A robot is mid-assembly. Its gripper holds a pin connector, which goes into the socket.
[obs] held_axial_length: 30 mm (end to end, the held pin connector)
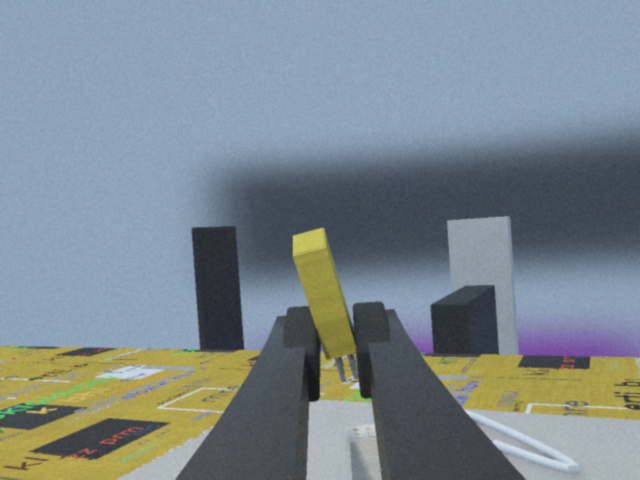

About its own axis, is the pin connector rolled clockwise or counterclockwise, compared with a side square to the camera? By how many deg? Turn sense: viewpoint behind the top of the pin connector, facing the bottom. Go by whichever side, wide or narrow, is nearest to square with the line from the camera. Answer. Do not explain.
5° clockwise
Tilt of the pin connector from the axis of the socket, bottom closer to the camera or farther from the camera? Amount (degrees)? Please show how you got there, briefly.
If it were straight, the pin connector would be seen about 77° from end-on
It's seen about 54° from end-on
Its top leans 77 - 54 = 23° closer to the camera, so its bottom points farther from the camera
=> 23° farther
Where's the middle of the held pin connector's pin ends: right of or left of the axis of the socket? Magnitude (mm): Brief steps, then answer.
Bottom at (348, 371), socket at (364, 432)
Gap along the axis ≈ 12.0 mm
Pushed straight in, it lands at (352, 431)
Its miss has a component of 11.6 px left
Scale that way ≈ 5.03 px/mm
Offset = 11.6 / 5.03 = 2.3 mm
=> 2.3 mm left
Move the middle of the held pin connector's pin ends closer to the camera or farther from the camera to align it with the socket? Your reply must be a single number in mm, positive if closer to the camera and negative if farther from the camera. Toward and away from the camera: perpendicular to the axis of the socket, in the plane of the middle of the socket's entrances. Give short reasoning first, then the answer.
Bottom at (348, 371), socket at (364, 432)
Gap along the axis ≈ 12.0 mm
Pushed straight in, it lands at (352, 431)
Its miss has a component of 2.2 px farther from the camera
Scale that way ≈ 1.63 px/mm
Offset = 2.2 / 1.63 = 1.3 mm
=> 1.3
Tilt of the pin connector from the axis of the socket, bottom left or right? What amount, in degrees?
11° right
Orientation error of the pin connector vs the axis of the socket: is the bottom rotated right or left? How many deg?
11° right
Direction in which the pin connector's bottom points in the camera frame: [0.26, 0.88, 0.40]
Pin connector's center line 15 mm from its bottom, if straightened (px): (343, 296)
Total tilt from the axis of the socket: 26°
